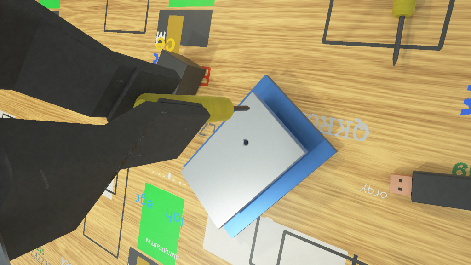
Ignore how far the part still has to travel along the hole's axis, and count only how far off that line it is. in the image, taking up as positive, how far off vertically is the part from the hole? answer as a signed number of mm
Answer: +22.7 mm
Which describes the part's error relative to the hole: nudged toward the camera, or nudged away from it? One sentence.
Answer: It's nudged toward the camera.
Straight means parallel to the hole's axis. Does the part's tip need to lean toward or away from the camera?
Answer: It needs to lean toward the camera.
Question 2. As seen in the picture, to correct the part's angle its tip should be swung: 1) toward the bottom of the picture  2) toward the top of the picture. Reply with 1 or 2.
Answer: 1
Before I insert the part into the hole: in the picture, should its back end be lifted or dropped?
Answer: Lifted
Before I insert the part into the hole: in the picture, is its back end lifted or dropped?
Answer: Dropped
